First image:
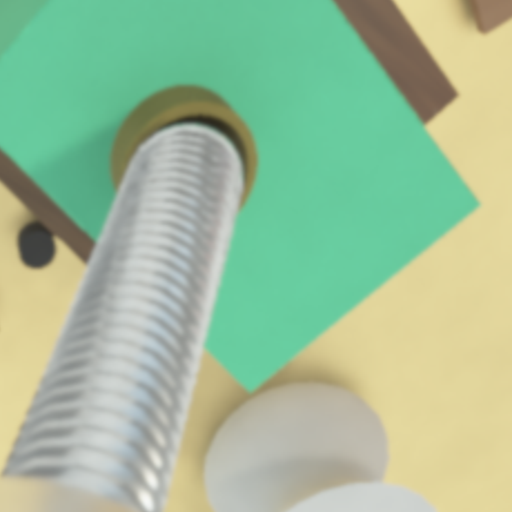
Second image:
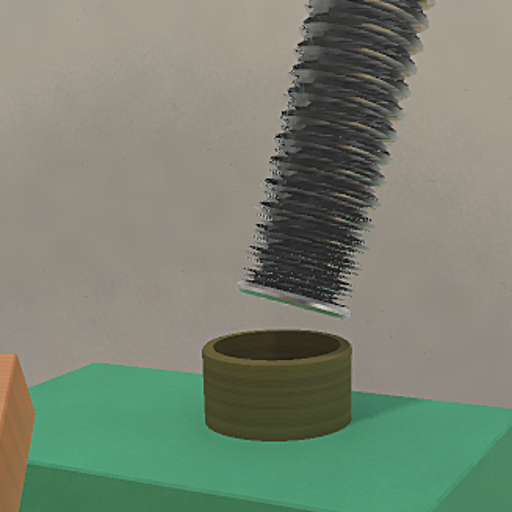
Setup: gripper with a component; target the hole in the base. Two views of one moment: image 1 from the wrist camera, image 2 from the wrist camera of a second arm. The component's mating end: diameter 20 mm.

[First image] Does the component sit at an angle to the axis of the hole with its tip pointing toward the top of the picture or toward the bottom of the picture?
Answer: up
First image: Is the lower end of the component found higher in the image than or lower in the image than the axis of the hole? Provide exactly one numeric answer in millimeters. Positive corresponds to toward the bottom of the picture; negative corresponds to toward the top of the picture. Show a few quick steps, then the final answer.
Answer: Tip at (185, 180), hole at (188, 177)
Gap along the axis ≈ 6.6 mm
Pushed straight in, it lands at (177, 168)
Its miss has a component of 9.0 px toward the top of the picture
Scale that way ≈ 5.89 px/mm
Offset = 9.0 / 5.89 = 1.5 mm
=> -1.5
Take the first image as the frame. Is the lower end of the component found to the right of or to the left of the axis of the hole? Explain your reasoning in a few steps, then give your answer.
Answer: Tip at (185, 180), hole at (188, 177)
Gap along the axis ≈ 6.6 mm
Pushed straight in, it lands at (177, 168)
Its miss has a component of 12.3 px left
Scale that way ≈ 5.54 px/mm
Offset = 12.3 / 5.54 = 2.2 mm
=> left
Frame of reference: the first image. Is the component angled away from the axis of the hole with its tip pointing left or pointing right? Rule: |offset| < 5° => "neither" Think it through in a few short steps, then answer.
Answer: Tip at (185, 180)
50 mm back along its center line: (135, 331)
If it were straight, that would be at (259, 300)
The difference has a component of 112.2 px left
At about 7.22 px/mm, that's 112.2 / 7.22 = 15.5 mm
Its rear end leans asin(15.5 / 50) = 18° that way, so its tip points right
=> right
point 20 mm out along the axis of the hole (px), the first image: (213, 216)
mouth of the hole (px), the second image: (276, 344)
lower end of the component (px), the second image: (291, 305)
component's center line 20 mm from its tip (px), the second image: (323, 183)
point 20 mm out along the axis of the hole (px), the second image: (274, 221)
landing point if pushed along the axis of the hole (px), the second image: (292, 345)
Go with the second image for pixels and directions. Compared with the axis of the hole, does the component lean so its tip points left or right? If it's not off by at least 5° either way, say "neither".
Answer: left
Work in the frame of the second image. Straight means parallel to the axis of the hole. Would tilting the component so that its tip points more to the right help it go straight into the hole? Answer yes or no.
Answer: yes
